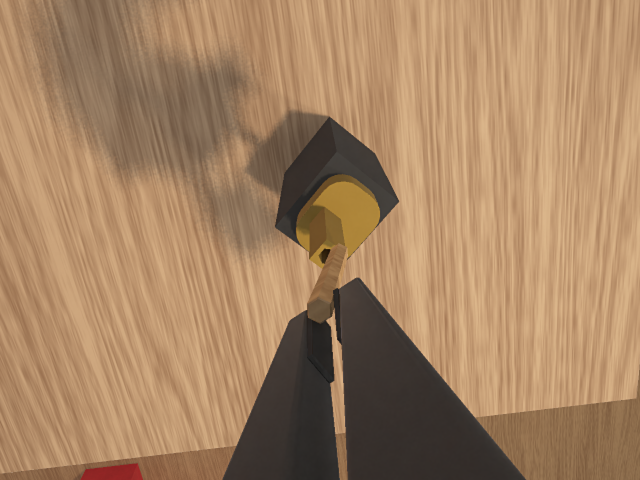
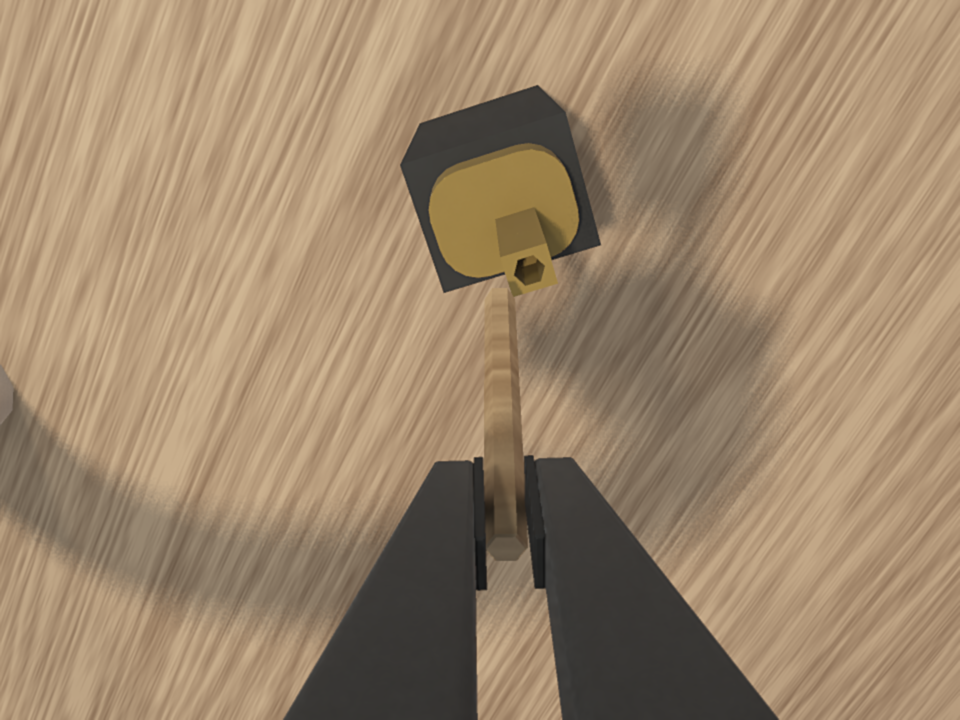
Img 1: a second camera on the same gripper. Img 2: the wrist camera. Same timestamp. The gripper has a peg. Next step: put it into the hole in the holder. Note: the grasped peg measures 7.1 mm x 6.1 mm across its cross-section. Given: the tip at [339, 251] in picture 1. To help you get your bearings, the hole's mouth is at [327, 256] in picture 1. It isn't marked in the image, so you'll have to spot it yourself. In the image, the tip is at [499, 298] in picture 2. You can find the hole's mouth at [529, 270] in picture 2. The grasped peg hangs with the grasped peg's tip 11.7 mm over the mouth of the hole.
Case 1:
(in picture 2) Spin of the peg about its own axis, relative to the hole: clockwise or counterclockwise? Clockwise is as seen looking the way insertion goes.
clockwise
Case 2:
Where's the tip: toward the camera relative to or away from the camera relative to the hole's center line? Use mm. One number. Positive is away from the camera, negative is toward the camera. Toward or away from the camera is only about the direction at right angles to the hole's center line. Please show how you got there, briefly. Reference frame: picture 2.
Picture 2: tip at [499, 298], hole at [529, 270]
Picture 1: tip at [339, 251], hole at [327, 256]
Let g be the gap along the axis, d the offset away from picture 2's camera, and s the offset to the right in picture 2
s ≈ -8.0 mm
In picture 2 it looks 4.6 mm out along the axis: 0.27 g + 0.96 d + 0.07 s = 4.6
In picture 1 it looks -1.5 mm out along the axis: 0.4 g - 0.7 d + 0.59 s = -1.5
Solving: g = 11.7 mm, d = 2.1 mm
=> 2.1
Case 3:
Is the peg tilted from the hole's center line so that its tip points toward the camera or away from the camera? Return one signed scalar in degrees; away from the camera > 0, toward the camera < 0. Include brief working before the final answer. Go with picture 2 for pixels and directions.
Tip at [499, 298]
50 mm back along its center line: [503, 437]
If it were straight, that would be at [508, 381]
The difference has a component of 57.6 px away from the camera
At about 5.03 px/mm, that's 57.6 / 5.03 = 11.5 mm
Its tail end leans asin(11.5 / 50) = 13° that way, so its tip points toward the camera
=> -13
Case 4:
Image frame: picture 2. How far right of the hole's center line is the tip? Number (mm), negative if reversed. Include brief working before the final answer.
Tip at [499, 298], hole at [529, 270]
Gap along the axis ≈ 11.7 mm
Pushed straight in, it lands at [498, 284]
Its miss has a component of 33.0 px left
Scale that way ≈ 4.12 px/mm
Offset = 33.0 / 4.12 = 8.0 mm
=> -8.0
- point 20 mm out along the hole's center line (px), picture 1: [329, 277]
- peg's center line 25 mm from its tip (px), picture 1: [335, 265]
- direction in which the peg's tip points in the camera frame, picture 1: [0.11, -0.16, 0.98]
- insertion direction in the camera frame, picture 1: [-0.01, -0.36, 0.93]
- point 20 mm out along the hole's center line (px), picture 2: [535, 294]
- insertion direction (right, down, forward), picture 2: [-0.01, -0.36, 0.93]
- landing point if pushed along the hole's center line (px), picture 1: [338, 240]
